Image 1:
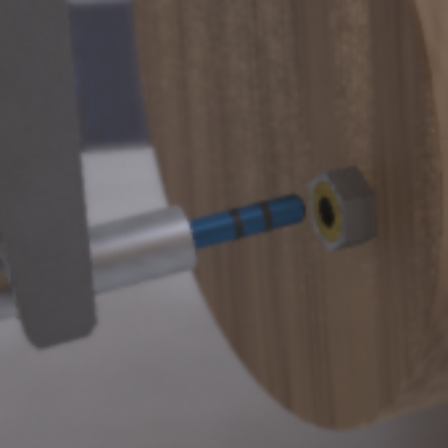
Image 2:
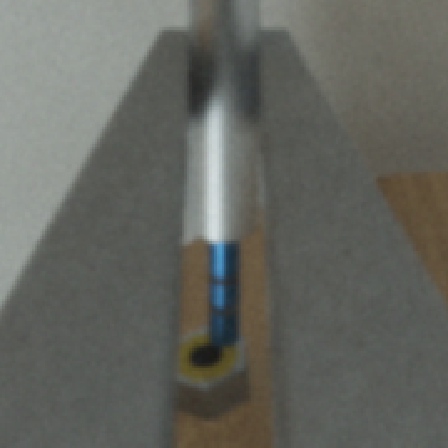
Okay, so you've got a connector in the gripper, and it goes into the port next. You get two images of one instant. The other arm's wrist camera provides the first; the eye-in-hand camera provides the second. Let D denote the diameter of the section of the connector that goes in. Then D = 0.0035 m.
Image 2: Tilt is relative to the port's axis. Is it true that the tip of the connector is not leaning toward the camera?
No

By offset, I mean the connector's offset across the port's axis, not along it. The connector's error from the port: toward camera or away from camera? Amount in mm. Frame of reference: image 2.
Toward camera, 1 mm.

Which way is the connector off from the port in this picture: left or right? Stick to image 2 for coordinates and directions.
right

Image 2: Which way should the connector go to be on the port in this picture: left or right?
left

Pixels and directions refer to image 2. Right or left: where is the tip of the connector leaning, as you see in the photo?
left

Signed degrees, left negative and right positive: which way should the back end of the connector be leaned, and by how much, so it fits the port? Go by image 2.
-7°
